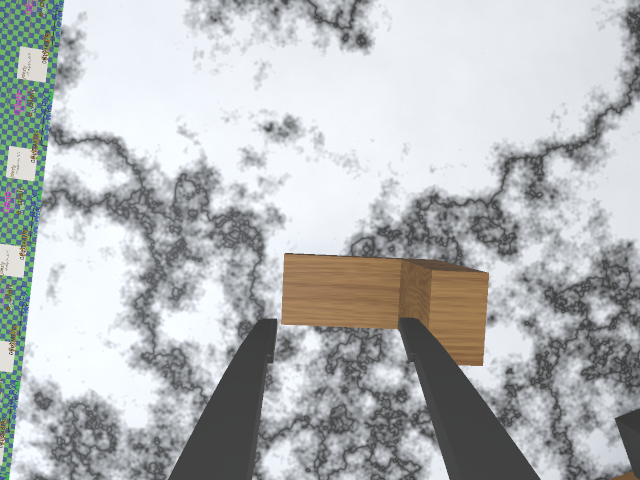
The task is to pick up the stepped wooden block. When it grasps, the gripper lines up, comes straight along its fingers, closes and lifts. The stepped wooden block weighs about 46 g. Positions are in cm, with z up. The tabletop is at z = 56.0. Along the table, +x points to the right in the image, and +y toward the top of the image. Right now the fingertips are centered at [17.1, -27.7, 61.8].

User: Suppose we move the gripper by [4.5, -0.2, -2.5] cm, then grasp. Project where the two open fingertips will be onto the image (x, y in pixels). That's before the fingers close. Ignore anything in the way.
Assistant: [376, 310] and [475, 309]

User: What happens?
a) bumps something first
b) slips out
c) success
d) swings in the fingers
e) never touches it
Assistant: c

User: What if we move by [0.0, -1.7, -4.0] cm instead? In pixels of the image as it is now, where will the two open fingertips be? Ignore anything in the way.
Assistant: [286, 330] and [377, 330]

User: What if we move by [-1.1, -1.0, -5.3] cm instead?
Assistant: [268, 311] and [354, 310]

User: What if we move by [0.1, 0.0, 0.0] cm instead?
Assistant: [280, 322] and [400, 321]

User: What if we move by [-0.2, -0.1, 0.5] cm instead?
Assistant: [271, 329] and [397, 328]
